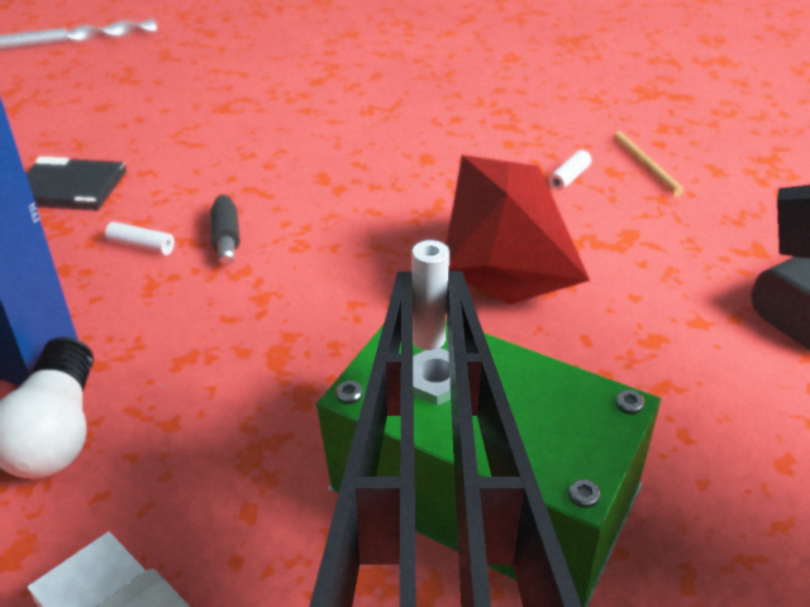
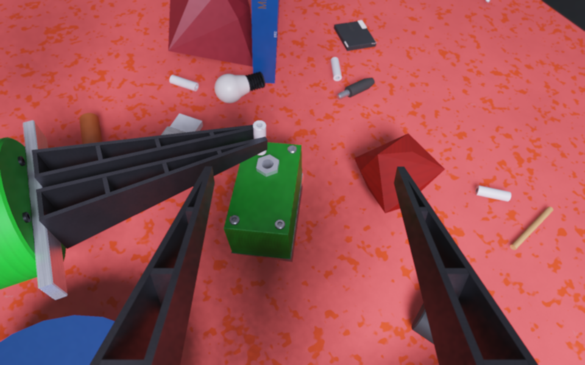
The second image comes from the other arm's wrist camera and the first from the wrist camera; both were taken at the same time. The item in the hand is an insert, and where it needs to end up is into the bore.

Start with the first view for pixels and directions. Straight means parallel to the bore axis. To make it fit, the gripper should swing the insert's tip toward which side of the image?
Right
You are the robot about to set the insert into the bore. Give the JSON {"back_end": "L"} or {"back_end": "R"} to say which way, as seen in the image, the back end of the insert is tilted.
{"back_end": "R"}
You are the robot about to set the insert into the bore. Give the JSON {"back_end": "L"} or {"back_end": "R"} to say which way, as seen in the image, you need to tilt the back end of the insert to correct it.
{"back_end": "L"}
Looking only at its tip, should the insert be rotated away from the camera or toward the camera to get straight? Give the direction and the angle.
Away from the camera, 4°
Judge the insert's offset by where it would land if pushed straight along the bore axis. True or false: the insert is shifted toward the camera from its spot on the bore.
True
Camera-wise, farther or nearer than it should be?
Nearer
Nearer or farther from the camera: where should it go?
farther
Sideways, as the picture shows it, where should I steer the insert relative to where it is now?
Further right
